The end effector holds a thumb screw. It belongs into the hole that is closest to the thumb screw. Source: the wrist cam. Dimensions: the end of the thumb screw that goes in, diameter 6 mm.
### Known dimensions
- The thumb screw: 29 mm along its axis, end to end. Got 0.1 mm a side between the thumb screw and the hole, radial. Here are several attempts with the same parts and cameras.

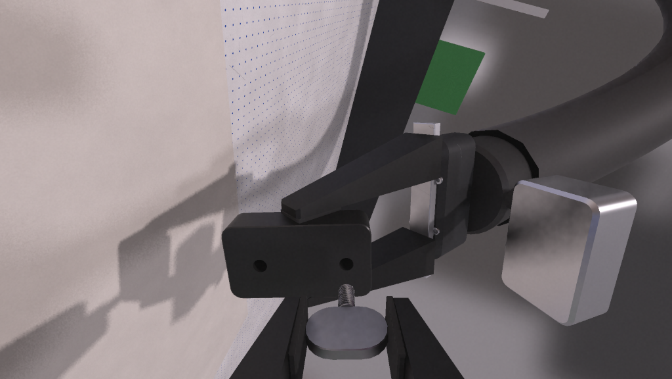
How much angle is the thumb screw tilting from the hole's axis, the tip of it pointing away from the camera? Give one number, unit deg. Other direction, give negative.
0

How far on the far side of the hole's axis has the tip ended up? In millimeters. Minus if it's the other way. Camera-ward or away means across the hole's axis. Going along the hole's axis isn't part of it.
0

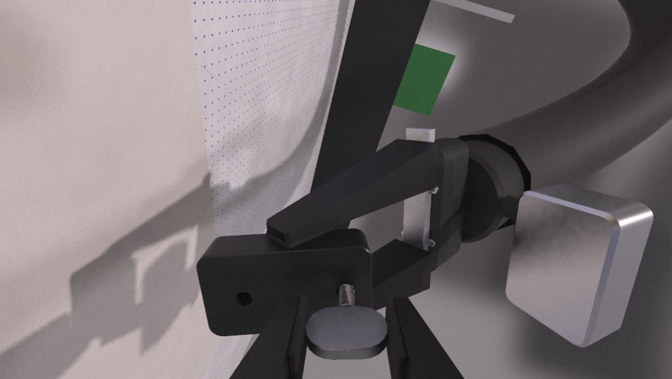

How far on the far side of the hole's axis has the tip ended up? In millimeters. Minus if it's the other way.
-2

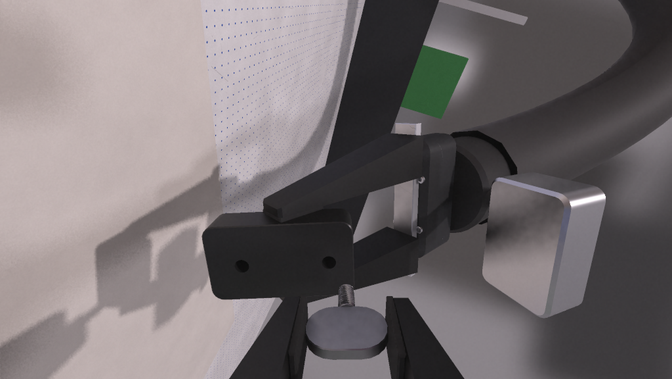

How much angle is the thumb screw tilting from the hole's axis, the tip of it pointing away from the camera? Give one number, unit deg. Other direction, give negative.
-1

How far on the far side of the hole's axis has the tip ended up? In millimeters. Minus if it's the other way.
+1

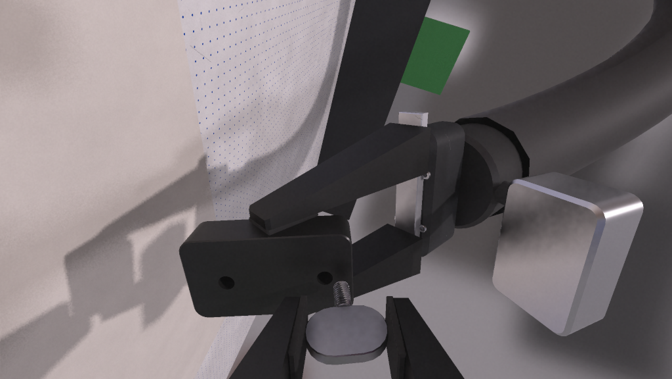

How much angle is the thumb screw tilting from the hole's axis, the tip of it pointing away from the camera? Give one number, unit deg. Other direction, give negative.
-4

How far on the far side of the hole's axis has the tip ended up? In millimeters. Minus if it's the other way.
+1

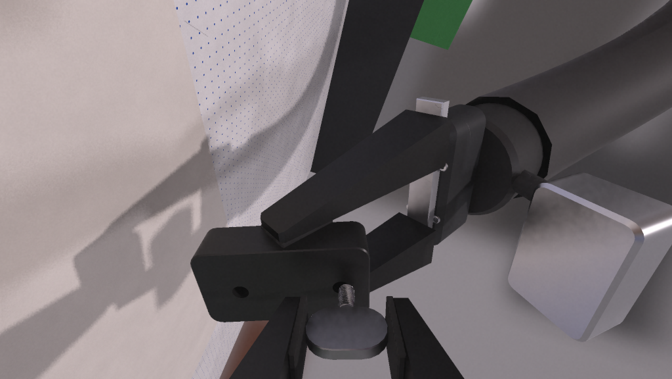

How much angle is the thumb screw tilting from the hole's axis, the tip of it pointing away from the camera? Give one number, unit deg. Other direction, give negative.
+11

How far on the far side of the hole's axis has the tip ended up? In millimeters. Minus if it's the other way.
+1

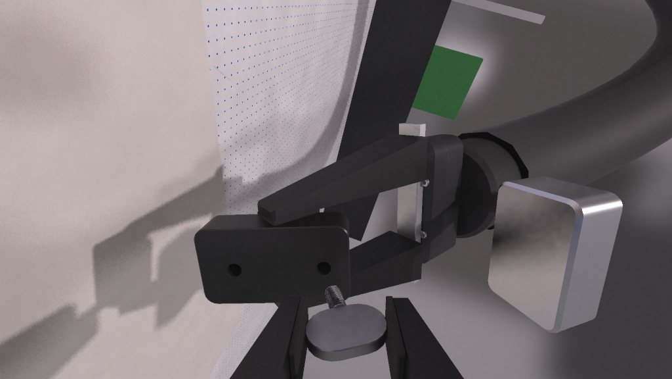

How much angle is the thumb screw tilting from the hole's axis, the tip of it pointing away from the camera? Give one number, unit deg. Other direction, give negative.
+2

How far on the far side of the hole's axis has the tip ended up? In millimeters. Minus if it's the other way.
+1

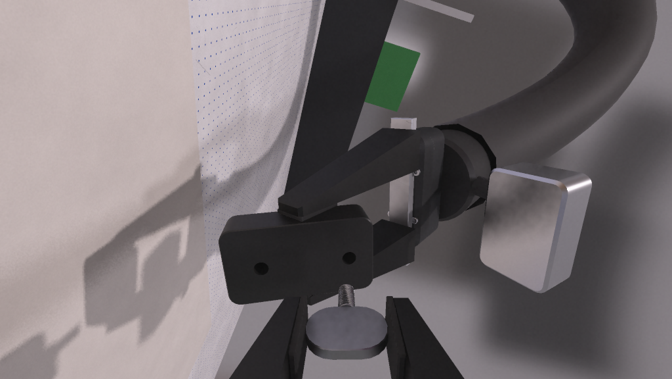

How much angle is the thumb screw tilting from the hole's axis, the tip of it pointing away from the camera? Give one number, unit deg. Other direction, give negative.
+3

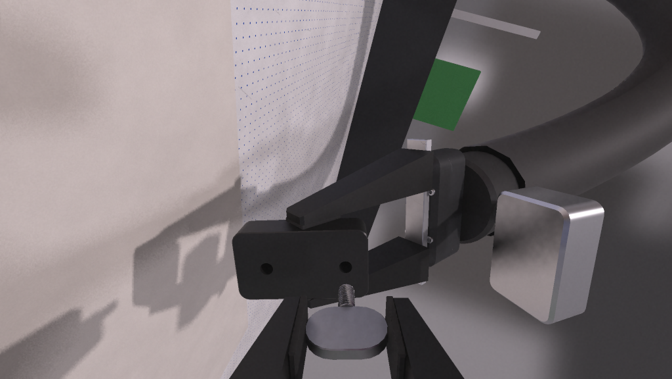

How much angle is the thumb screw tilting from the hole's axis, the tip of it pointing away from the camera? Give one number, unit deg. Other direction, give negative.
-3

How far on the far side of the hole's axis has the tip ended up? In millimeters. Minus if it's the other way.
-7
